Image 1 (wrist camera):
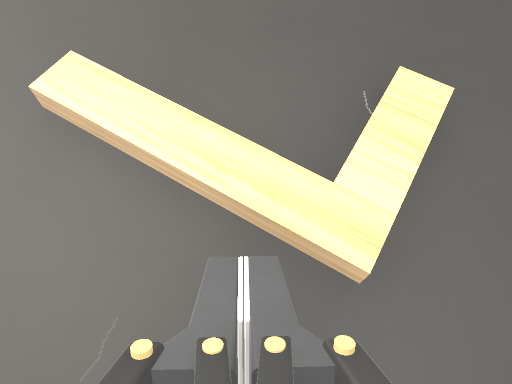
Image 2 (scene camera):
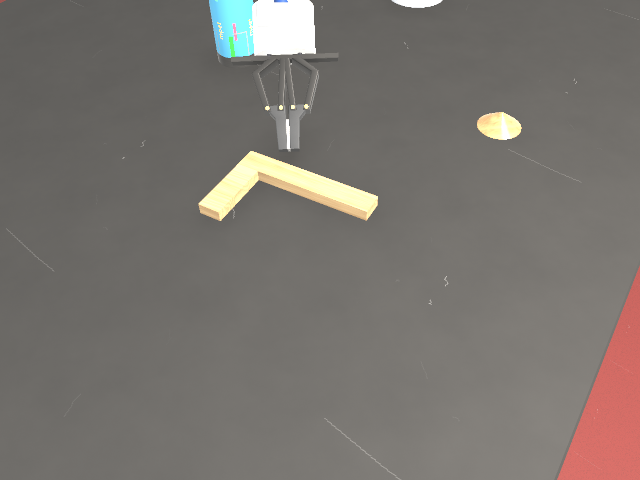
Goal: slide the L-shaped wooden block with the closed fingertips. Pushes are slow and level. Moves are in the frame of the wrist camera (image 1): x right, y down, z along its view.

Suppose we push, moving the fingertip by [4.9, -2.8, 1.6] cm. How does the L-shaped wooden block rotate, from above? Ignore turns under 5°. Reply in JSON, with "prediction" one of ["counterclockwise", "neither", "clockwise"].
{"prediction": "counterclockwise"}
